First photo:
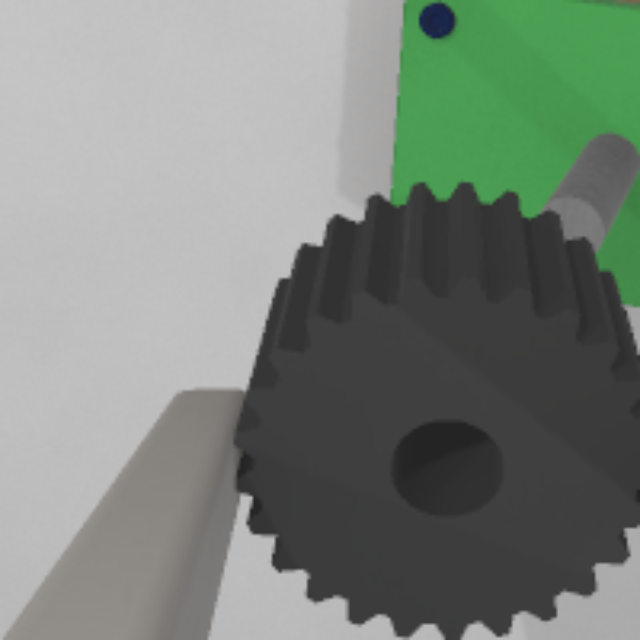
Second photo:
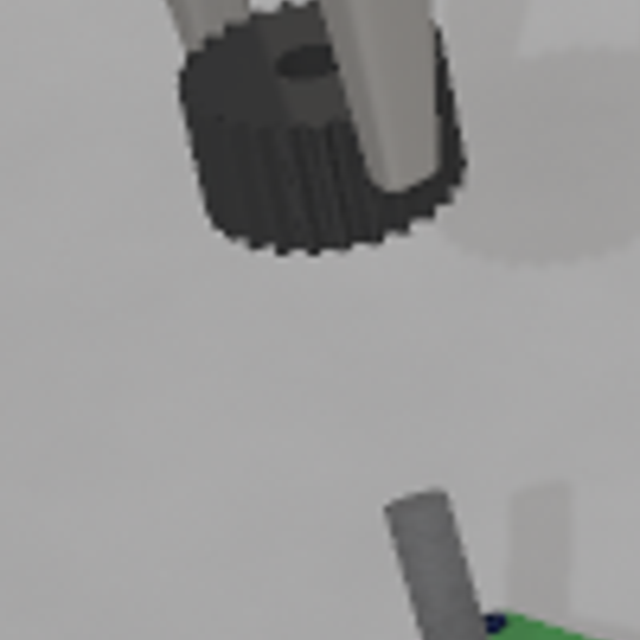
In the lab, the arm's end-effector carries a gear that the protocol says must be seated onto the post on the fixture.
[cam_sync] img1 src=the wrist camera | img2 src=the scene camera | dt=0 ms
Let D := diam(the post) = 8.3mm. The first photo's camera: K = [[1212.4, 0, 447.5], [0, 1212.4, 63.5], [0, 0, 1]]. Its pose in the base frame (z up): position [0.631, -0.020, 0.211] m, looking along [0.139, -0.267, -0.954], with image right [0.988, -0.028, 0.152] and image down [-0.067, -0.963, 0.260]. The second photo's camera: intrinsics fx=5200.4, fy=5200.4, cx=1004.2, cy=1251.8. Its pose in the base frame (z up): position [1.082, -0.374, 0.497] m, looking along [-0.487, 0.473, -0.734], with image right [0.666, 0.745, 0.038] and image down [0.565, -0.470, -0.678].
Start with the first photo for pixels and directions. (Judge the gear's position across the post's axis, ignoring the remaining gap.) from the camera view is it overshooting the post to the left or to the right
to the left
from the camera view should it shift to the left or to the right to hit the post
to the right
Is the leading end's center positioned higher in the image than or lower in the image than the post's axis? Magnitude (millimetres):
higher, 3.0 mm
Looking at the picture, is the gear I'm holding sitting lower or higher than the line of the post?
higher
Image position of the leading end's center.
x=447, y=348
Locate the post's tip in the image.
x=569, y=230
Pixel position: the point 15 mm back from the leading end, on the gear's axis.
x=447, y=452
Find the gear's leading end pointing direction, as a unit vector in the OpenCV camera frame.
[0.00, -0.31, 0.95]
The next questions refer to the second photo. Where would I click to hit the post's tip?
x=415, y=502
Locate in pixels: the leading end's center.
x=335, y=185
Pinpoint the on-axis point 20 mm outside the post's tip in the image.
x=371, y=350
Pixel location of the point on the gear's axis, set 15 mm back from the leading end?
x=313, y=77
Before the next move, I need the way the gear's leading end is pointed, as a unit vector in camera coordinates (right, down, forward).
[0.10, 0.74, 0.67]
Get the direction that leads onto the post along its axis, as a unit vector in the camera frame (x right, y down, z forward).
[0.22, 0.88, 0.42]
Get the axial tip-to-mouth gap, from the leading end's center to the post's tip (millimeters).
39.8 mm
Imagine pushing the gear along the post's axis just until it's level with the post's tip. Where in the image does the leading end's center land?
x=423, y=491
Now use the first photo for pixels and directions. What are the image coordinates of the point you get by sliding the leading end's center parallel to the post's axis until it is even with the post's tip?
x=547, y=203
